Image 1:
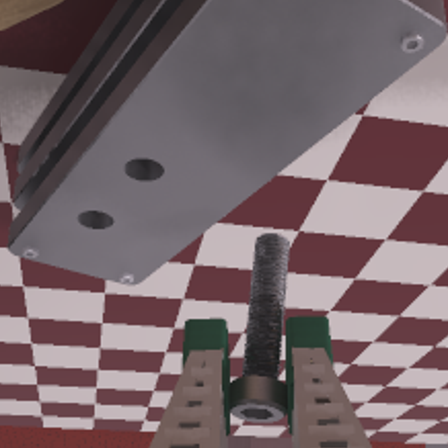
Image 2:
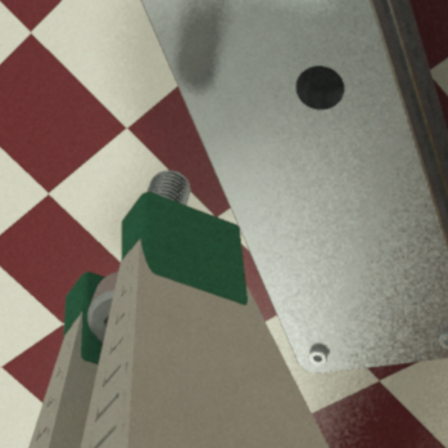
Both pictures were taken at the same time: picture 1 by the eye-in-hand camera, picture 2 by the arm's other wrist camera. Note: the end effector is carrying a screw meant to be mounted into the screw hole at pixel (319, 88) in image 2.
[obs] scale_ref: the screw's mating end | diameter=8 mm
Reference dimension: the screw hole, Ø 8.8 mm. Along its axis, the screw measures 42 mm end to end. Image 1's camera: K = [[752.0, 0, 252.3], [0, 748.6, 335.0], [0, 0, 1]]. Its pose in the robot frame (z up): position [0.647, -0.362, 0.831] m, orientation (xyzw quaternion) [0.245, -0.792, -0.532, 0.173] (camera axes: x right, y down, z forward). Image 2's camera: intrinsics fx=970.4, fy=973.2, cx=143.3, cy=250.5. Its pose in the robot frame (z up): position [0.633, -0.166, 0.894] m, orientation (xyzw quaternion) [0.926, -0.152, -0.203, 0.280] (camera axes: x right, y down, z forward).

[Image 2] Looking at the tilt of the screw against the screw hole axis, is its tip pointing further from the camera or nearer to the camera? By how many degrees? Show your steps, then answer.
If it were straight, the screw would be seen about 36° from end-on
It's seen about 32° from end-on
Its back end leans 36 - 32 = 4° nearer to the camera, so its tip points further from the camera
So: Further, 4°
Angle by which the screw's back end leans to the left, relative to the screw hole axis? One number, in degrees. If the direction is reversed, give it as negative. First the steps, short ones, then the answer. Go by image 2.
Tip at x=170, y=187
10 mm back along its center line: x=161, y=215
If it were straight, that would be at x=155, y=217
The difference has a component of 5.0 px to the right
At about 5.57 px/mm, that's 5.0 / 5.57 = 0.9 mm
Its back end leans asin(0.9 / 10) = 5° that way, so its tip points to the left
So: -5
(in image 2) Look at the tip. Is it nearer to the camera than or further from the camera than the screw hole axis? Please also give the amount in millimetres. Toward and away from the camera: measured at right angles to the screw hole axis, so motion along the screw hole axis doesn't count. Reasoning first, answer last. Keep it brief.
Image 2: tip at x=170, y=187, screw hole at x=319, y=88
Image 1: tip at x=272, y=241, screw hole at x=144, y=170
Let g be the gap along the axis, d the offset away from image 2's camera, and s the offset to the right in image 2
s ≈ -18.0 mm
In image 2 it looks 25.4 mm out along the axis: 0.47 g + 0.88 d + 0.09 s = 25.4
In image 1 it looks 13.7 mm out along the axis: 0.83 g - 0.22 d - 0.52 s = 13.7
Solving: g = 11.7 mm, d = 24.5 mm
So: Further, 24.5 mm
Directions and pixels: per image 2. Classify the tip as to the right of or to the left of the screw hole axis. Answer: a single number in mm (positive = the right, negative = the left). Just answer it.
-18.0
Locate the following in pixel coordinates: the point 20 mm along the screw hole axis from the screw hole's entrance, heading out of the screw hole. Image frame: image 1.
x=140, y=250
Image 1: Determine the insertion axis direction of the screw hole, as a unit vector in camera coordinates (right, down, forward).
[-0.01, -0.93, 0.37]
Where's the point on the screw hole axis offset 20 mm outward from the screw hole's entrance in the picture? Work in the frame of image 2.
x=301, y=143
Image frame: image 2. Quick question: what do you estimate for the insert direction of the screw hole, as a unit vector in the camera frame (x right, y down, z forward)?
[0.29, -0.58, 0.76]
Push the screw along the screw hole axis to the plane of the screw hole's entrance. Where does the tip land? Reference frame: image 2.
x=186, y=155
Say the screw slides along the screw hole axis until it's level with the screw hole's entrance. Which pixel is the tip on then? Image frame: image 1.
x=271, y=197
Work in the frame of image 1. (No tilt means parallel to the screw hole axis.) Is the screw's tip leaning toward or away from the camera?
It's leaning away from the camera.
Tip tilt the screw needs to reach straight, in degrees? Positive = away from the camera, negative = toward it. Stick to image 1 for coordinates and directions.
-4°
